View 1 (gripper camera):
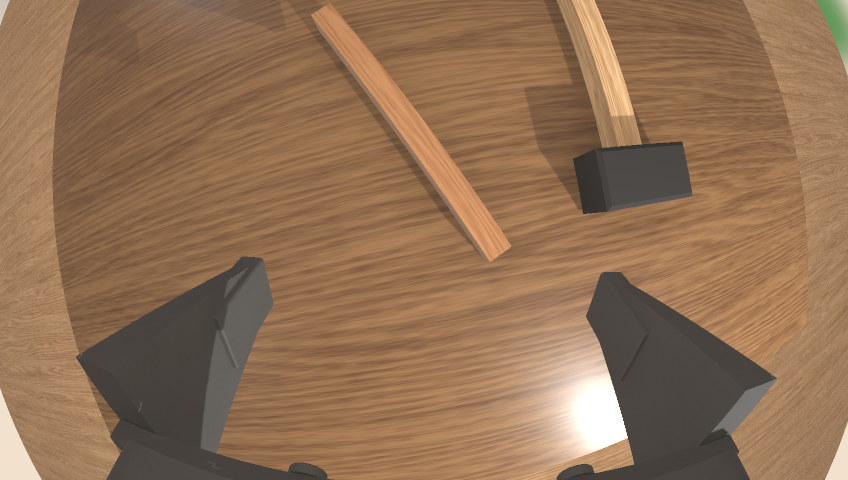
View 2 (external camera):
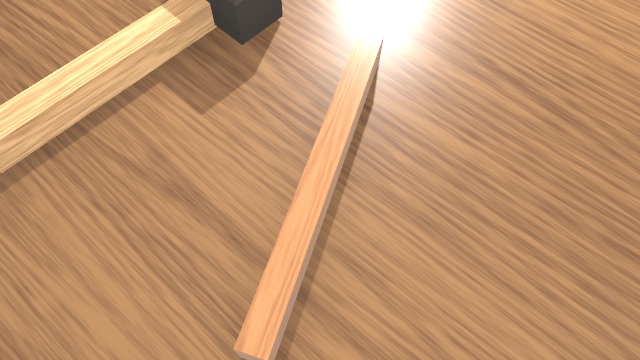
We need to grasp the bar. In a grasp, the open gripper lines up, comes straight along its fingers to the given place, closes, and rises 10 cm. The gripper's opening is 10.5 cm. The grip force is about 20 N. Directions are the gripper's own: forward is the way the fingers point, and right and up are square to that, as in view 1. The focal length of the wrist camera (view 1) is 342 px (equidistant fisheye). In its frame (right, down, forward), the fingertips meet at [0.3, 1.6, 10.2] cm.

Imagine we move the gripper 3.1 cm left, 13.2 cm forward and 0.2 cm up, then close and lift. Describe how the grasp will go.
A finger hits the bar on the way in.
